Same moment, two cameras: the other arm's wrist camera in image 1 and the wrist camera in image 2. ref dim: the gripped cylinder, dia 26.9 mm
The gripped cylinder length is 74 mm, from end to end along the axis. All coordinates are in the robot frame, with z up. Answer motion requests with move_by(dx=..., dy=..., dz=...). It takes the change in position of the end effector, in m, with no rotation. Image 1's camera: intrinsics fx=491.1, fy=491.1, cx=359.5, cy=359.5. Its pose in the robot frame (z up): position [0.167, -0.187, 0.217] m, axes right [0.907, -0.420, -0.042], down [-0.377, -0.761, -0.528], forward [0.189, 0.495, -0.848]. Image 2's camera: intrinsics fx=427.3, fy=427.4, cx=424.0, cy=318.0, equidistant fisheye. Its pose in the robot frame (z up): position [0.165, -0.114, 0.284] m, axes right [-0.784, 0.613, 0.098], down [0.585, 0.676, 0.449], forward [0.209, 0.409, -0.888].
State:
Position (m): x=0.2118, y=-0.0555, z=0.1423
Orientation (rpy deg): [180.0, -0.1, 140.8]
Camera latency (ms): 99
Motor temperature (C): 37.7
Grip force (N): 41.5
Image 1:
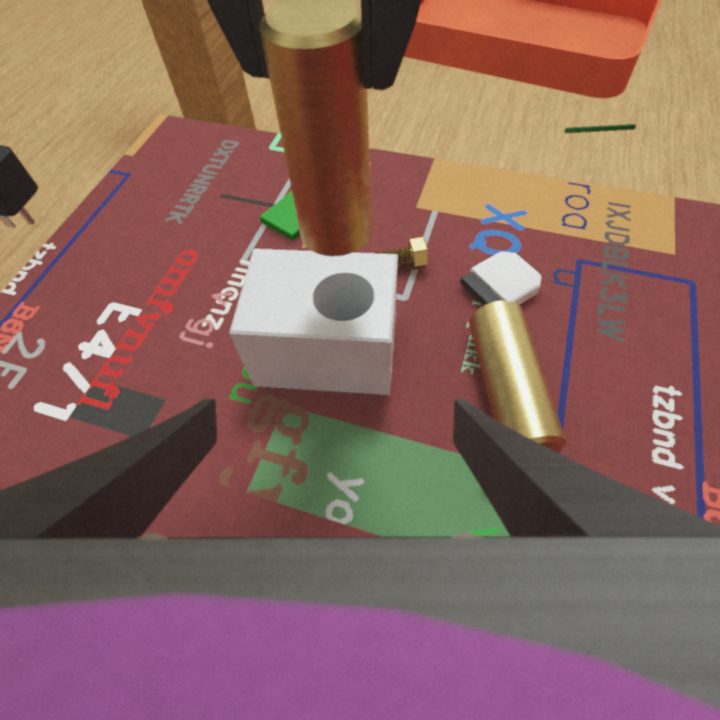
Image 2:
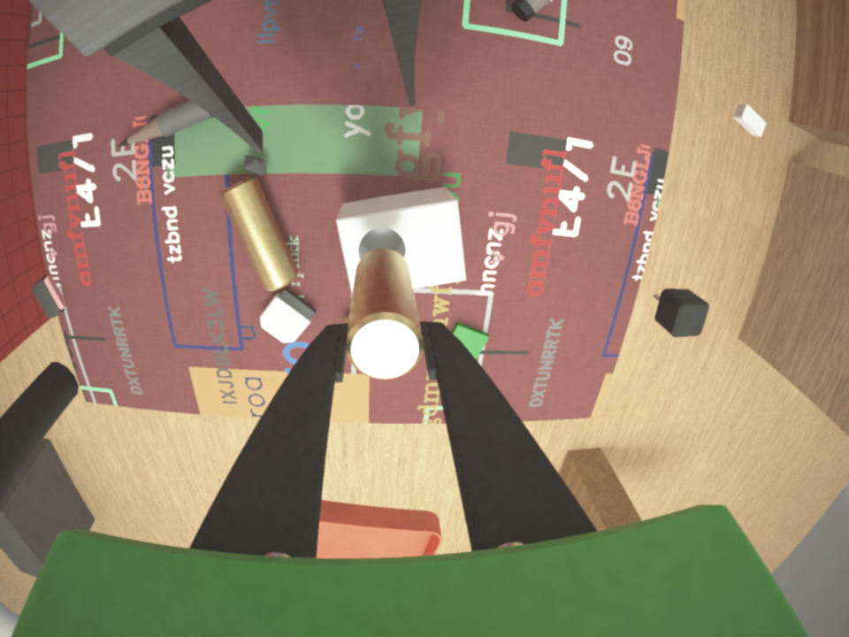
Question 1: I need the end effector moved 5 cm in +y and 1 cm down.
move_by(dx=0.0000, dy=0.0500, dz=-0.0100)
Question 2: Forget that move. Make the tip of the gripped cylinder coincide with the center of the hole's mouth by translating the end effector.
move_by(dx=0.0001, dy=0.0001, dz=-0.0366)
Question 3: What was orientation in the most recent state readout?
[180.0, -0.1, 140.8]
